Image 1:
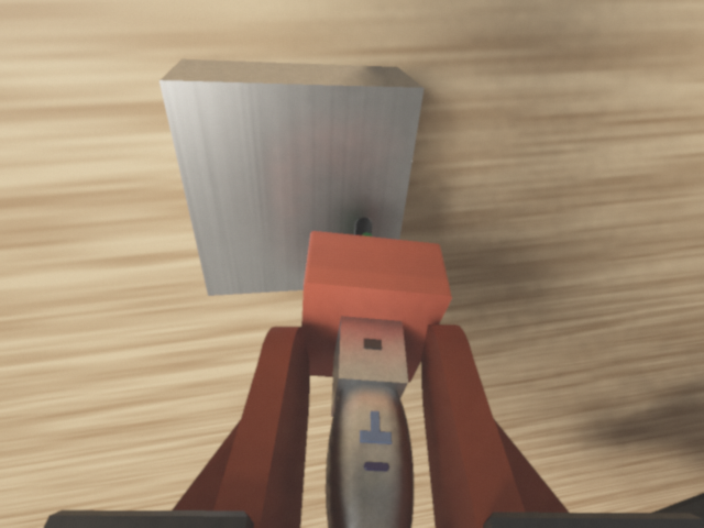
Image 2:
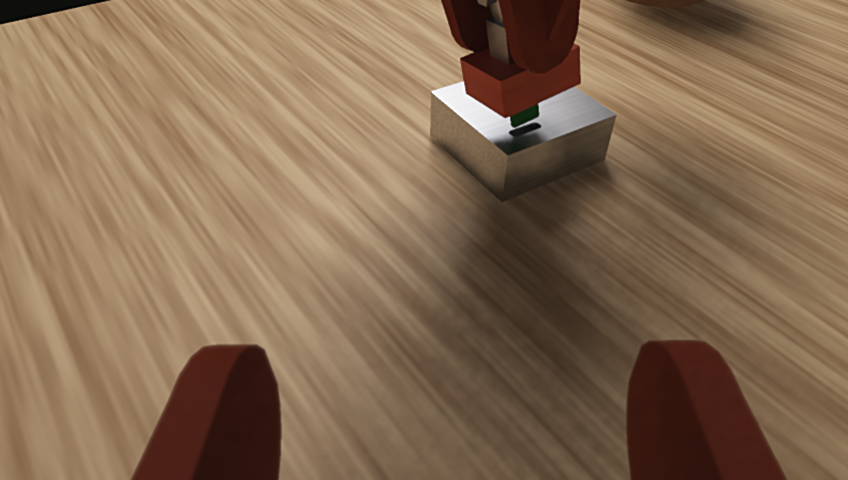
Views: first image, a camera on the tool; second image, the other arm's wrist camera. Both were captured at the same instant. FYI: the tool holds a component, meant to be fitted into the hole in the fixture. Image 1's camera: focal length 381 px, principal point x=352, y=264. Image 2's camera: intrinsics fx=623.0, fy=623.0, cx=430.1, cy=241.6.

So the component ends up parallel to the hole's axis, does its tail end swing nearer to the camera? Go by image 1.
yes
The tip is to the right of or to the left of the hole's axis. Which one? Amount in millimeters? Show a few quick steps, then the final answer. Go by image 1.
Tip at x=364, y=250, hole at x=362, y=240
Gap along the axis ≈ 2.8 mm
Pushed straight in, it lands at x=361, y=242
Its miss has a component of 1.0 px to the left
Scale that way ≈ 4.89 px/mm
Offset = 1.0 / 4.89 = 0.2 mm
=> 0.2 mm left
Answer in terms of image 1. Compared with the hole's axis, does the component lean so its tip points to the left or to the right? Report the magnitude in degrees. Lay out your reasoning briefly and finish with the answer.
Tip at x=364, y=250
30 mm back along its center line: x=366, y=393
If it were straight, that would be at x=404, y=375
The difference has a component of 42.1 px to the left
At about 7.11 px/mm, that's 42.1 / 7.11 = 5.9 mm
Its tail end leans asin(5.9 / 30) = 11° that way, so its tip points to the right
=> 11 deg right
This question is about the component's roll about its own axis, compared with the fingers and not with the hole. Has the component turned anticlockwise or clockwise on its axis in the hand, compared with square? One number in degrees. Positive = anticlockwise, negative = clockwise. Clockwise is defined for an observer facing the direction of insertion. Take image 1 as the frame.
-9
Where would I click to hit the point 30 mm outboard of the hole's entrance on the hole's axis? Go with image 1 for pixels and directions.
x=400, y=357
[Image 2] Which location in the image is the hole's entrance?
x=525, y=129
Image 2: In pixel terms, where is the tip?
x=525, y=121
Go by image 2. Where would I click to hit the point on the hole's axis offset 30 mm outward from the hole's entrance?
x=539, y=31
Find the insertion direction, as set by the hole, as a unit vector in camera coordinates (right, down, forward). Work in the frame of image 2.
[-0.02, 0.72, 0.69]
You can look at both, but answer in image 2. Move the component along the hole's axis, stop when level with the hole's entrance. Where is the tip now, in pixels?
x=524, y=129
